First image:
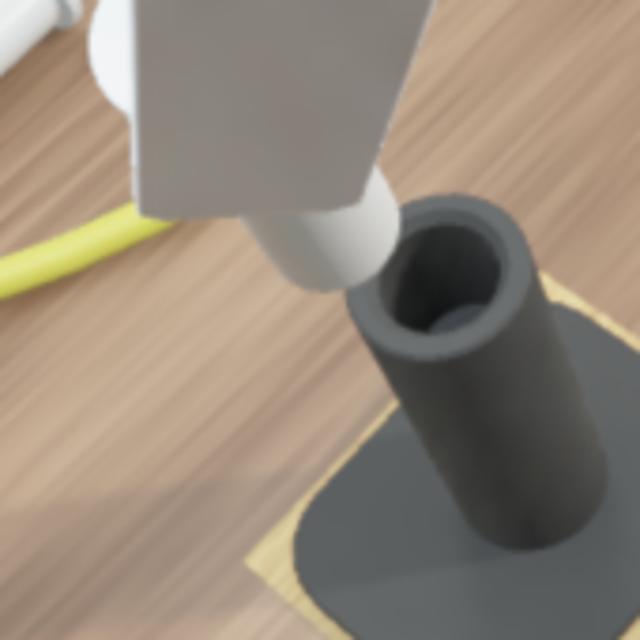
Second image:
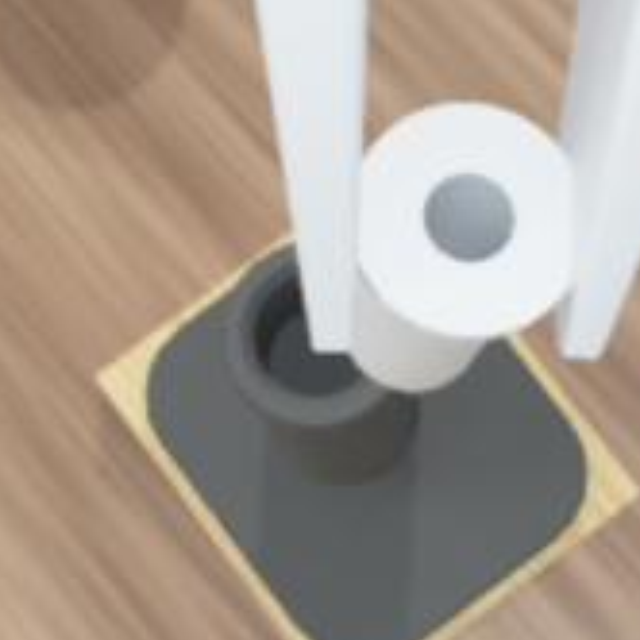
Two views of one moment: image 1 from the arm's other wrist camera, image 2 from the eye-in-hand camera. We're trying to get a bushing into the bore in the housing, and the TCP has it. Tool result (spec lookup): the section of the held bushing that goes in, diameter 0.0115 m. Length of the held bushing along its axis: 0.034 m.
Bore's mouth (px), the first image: (436, 272)
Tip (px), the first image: (331, 228)
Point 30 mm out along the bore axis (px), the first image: (350, 94)
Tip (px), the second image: (412, 321)
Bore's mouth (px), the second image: (315, 332)
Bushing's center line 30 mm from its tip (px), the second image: (461, 232)
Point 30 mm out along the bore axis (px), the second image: (289, 260)
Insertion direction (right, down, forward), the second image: [0.07, 0.15, 0.99]
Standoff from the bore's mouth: 26.1 mm
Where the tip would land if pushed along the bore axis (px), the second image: (417, 376)
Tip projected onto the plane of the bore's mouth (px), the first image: (409, 371)
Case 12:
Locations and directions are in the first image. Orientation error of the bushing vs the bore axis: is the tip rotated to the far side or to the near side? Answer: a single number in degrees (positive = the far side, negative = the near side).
+7.1
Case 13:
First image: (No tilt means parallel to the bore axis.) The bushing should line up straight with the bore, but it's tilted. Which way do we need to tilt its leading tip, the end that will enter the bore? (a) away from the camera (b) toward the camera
b
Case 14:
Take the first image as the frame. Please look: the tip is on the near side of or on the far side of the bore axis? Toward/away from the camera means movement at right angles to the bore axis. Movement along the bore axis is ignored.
Near side
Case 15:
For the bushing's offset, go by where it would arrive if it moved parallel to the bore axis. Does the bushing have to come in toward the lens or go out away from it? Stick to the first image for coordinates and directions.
out
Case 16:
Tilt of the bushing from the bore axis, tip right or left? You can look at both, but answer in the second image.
Left
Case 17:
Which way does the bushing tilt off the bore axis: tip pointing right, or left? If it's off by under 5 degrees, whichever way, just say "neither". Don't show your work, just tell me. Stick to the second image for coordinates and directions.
Left
